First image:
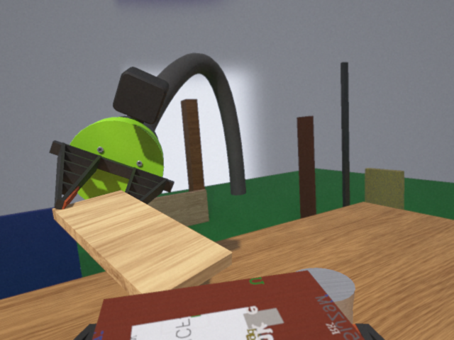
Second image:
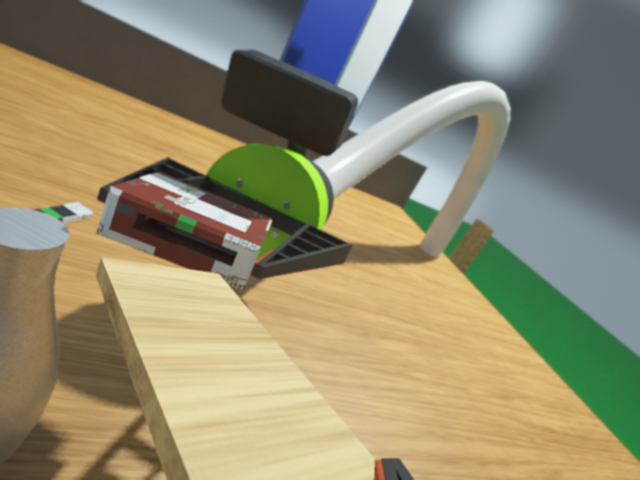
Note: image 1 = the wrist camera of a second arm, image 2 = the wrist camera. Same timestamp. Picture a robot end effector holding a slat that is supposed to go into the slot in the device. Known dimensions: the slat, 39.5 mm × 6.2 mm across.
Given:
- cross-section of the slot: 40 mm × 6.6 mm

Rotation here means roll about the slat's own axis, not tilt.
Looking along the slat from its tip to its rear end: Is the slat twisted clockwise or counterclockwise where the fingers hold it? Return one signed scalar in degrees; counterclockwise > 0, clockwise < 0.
28
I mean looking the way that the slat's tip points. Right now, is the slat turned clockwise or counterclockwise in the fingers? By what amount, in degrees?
28° clockwise
